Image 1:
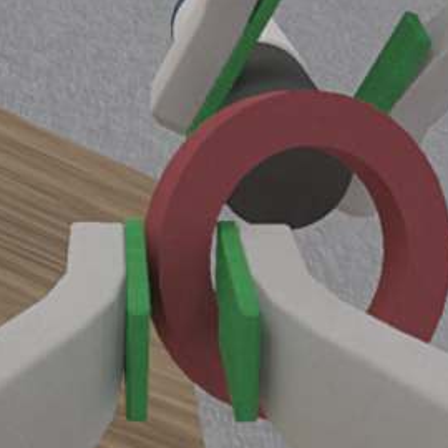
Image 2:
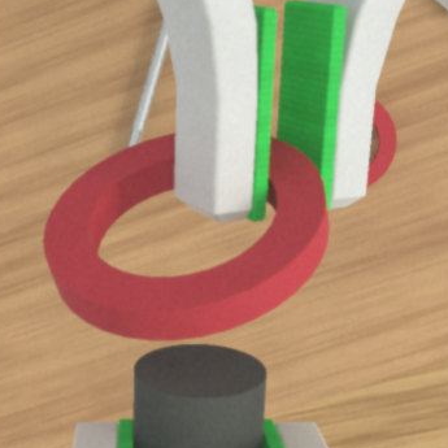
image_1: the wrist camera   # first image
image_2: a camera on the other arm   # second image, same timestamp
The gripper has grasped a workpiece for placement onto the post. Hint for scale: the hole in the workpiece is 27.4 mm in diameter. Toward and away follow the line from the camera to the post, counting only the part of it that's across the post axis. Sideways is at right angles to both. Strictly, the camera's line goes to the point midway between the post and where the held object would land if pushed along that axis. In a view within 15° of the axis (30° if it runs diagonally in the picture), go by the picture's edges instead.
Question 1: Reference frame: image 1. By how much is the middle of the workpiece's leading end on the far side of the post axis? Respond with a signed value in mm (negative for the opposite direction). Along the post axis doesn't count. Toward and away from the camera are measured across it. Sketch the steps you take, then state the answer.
Image 1: leading end at (289, 253), post at (283, 163)
Image 2: leading end at (188, 242), post at (200, 369)
Let g be the gap along the axis, d the offset away from image 1's camera, and s the offset to the right in image 1
s ≈ -3.9 mm
In image 1 it looks 10.5 mm out along the axis: 0.3 g + 0.95 d + 0.03 s = 10.5
In image 2 it looks 18.5 mm out along the axis: 0.91 g + 0.24 d - 0.33 s = 18.5
Solving: g = 17.4 mm, d = 5.7 mm
=> +5.7
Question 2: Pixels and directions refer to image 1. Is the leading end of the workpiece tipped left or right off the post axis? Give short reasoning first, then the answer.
Leading end at (289, 253)
10 mm back along its center line: (330, 260)
If it were straight, that would be at (300, 281)
The difference has a component of 35.7 px right
At about 8.48 px/mm, that's 35.7 / 8.48 = 4.2 mm
Its rear end leans asin(4.2 / 10) = 25° that way, so its leading end points left
=> left
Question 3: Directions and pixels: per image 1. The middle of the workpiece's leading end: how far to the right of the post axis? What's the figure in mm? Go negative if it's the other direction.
-3.9
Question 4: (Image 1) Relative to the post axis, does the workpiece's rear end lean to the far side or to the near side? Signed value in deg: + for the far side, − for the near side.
-4
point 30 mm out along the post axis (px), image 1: (317, 235)
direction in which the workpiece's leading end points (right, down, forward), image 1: [-0.36, -0.01, 0.93]
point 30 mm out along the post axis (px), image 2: (206, 167)
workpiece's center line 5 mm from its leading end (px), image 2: (182, 215)
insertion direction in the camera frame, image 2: [-0.01, 0.92, 0.38]
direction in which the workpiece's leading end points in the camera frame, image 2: [0.21, 0.70, 0.68]
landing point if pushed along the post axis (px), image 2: (185, 351)
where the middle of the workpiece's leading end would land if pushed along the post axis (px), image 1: (272, 210)
